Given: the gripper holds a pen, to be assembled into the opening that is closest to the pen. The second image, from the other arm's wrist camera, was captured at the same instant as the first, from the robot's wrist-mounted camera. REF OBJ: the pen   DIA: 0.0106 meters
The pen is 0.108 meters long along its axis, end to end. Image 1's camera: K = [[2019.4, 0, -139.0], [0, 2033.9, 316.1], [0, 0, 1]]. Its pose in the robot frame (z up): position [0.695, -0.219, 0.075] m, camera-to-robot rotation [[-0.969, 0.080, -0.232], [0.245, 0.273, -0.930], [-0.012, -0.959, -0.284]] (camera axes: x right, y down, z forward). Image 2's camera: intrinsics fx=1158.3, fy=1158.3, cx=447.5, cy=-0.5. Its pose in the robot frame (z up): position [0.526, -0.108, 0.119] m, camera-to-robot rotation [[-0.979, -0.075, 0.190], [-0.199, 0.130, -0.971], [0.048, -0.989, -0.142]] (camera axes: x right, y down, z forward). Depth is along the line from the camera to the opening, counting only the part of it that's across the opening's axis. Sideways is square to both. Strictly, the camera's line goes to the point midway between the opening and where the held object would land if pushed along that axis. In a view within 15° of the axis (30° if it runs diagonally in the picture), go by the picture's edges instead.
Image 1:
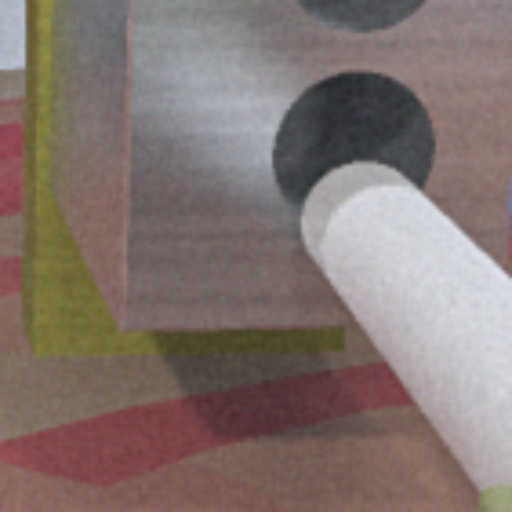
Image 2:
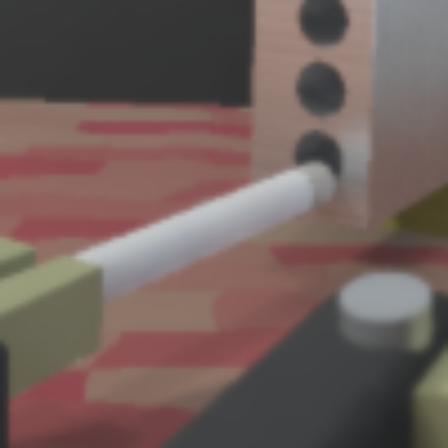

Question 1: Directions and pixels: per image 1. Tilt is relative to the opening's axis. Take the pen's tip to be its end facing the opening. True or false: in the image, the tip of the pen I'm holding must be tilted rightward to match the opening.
False
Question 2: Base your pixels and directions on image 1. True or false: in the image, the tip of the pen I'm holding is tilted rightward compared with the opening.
True
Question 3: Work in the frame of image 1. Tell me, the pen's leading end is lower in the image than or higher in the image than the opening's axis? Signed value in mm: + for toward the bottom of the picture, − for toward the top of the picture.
5.9
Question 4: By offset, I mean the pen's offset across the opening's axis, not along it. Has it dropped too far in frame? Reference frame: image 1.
Yes
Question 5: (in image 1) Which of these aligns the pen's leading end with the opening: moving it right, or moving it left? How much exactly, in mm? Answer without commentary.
left, 0.8 mm
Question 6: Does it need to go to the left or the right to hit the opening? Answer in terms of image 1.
left
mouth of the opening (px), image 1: (353, 152)
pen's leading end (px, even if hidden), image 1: (359, 218)
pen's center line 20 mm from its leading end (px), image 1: (410, 277)
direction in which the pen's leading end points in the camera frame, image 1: [0.03, -0.28, 0.96]
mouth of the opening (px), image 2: (318, 158)
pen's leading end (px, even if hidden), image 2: (319, 182)
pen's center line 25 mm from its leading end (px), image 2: (259, 207)
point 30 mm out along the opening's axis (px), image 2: (250, 189)
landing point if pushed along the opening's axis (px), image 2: (320, 181)
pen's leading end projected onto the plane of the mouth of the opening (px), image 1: (358, 217)
